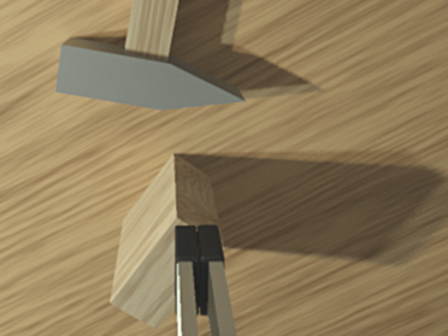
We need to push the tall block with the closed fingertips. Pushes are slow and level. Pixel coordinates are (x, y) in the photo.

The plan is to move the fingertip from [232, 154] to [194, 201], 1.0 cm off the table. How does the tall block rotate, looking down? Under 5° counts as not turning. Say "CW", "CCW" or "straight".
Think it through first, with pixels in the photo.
In the photo, it goes mostly down.
The center of mass is at [166, 231]. Projected to the push's height, it's at [165, 205].
The push's line passes right of the center of mass.
Pushing down, right of the center of mass, turns it clockwise.
Answer: CW
